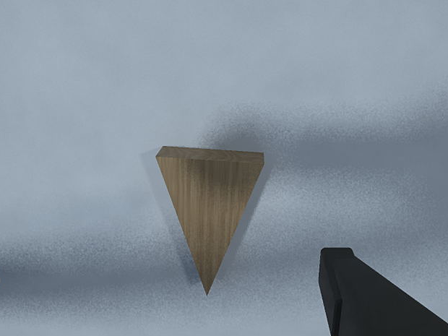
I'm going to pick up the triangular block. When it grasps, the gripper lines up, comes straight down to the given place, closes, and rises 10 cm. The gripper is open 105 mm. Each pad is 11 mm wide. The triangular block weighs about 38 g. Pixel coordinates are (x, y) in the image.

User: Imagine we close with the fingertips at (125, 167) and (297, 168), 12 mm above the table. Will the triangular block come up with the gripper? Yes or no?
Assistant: Yes
